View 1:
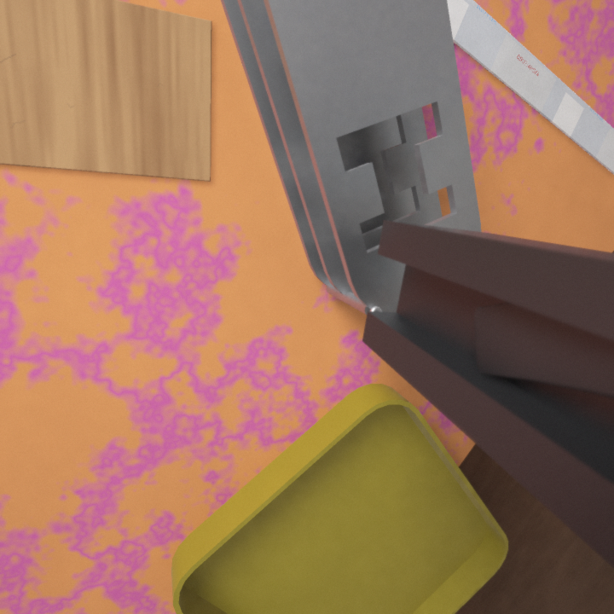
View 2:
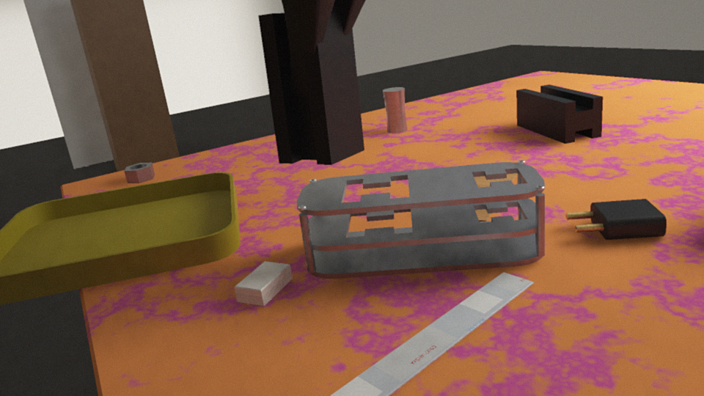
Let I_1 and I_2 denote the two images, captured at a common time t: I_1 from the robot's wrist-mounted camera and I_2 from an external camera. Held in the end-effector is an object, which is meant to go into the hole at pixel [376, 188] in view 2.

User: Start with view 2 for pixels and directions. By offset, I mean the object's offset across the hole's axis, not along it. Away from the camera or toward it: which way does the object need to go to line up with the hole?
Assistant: toward

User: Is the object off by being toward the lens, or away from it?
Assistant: Away from the lens, 15 mm.

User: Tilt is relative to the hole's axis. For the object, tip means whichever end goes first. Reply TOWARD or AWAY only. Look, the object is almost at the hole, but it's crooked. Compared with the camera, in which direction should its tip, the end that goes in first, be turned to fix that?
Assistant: AWAY

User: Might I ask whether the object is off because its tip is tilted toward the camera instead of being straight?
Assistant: Yes

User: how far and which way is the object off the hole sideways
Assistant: 30 mm left

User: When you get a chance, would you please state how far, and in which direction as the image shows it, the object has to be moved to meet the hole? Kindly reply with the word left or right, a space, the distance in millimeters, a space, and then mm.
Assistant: right 30 mm

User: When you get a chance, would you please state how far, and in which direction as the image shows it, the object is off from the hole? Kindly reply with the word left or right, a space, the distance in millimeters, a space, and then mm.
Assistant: left 30 mm
